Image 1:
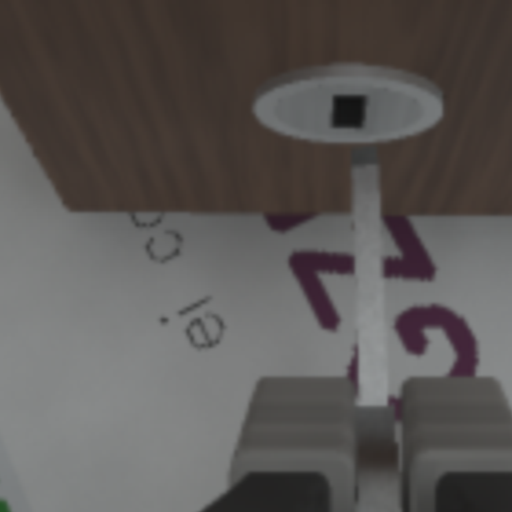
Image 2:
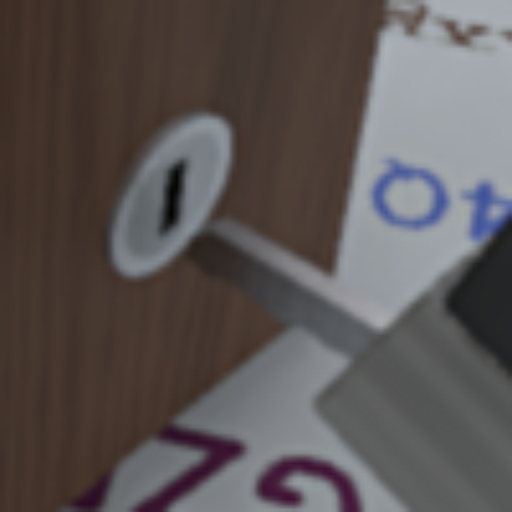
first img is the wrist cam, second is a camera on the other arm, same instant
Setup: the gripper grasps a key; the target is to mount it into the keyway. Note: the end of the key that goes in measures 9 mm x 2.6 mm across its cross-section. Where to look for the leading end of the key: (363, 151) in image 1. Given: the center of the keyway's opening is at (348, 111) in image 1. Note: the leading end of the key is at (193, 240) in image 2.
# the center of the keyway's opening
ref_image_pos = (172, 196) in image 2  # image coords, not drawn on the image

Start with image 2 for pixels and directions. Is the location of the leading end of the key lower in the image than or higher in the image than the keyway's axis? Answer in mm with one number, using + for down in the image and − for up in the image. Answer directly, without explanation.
2.8

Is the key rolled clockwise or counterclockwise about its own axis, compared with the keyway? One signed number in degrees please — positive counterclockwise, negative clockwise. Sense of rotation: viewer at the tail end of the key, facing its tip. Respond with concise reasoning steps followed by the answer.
Across its tip, its midline runs from (185, 247) to (201, 234)
Matched to the keyway, that would run from (186, 247) to (201, 234)
So it's rolled about 2° counterclockwise
Answer: 2

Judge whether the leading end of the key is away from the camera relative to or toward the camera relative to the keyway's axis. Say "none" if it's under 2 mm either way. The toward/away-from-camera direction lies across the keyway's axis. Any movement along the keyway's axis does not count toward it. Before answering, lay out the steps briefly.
Image 2: tip at (193, 240), keyway at (172, 196)
Image 1: tip at (363, 151), keyway at (348, 111)
Let g be the gap along the axis, d the offset away from image 2's camera, and s the offset downward in image 2
s ≈ 2.8 mm
In image 2 it looks 4.4 mm out along the axis: 0.9 g + 0.44 d = 4.4
In image 1 it looks 1.6 mm across the axis (right is positive): 0.65 d - 0.76 s = 1.6
Solving: g = 2.1 mm, d = 5.7 mm
Answer: away

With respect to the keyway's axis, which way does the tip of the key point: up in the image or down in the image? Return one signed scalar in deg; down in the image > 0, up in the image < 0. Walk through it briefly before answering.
Tip at (193, 240)
20 mm back along its center line: (349, 334)
If it were straight, that would be at (345, 337)
The difference has a component of 4.7 px up in the image
At about 9.85 px/mm, that's 4.7 / 9.85 = 0.5 mm
Its tail end leans asin(0.5 / 20) = 1° that way, so its tip points down in the image
Answer: 1

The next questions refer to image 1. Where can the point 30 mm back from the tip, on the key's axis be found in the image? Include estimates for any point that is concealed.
(375, 450)

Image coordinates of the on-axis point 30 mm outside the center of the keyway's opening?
(347, 419)

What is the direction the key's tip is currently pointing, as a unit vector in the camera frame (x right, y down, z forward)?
[-0.03, -0.92, 0.39]

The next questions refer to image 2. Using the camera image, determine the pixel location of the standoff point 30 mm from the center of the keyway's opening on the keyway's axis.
(409, 344)

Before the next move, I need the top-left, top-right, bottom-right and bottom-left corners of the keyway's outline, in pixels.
(166, 169), (187, 154), (179, 223), (158, 238)

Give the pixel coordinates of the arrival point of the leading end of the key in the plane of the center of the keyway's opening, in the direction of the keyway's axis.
(178, 231)

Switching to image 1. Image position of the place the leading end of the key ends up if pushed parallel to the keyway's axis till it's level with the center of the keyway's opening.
(363, 132)
